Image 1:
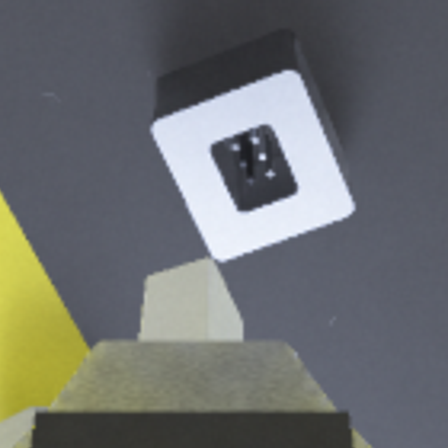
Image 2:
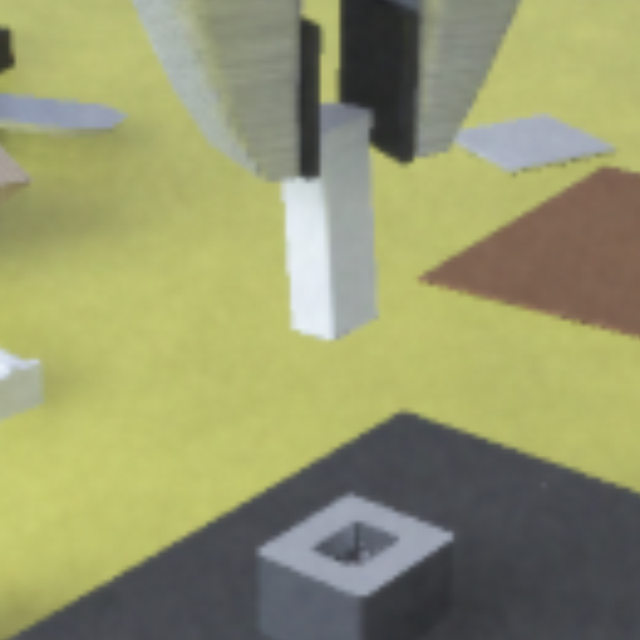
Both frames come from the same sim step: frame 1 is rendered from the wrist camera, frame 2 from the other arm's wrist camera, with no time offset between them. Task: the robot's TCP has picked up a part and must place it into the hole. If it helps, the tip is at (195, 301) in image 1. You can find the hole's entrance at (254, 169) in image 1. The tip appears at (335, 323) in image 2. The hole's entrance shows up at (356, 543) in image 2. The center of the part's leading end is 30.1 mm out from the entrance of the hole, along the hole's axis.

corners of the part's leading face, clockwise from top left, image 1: (144, 275), (211, 254), (245, 326), (180, 346)
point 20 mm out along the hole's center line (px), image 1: (258, 255)
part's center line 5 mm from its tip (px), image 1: (193, 330)
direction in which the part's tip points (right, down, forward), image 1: [0.04, -0.61, 0.79]
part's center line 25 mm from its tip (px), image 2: (325, 145)
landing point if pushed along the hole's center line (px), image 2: (335, 521)
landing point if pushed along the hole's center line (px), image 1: (198, 165)

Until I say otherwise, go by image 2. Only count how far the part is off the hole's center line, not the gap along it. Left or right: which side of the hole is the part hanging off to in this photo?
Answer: left

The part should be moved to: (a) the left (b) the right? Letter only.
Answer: b

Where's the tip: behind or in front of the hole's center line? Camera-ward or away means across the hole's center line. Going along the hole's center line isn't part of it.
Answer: behind

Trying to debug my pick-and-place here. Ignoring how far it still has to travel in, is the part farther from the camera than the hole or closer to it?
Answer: Farther

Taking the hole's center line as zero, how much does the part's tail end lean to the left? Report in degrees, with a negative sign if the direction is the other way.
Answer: +3

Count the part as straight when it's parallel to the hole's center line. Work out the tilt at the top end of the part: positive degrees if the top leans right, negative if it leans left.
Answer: -3°

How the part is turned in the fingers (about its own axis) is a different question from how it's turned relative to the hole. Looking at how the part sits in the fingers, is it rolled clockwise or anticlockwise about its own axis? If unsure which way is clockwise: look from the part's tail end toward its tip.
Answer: anticlockwise
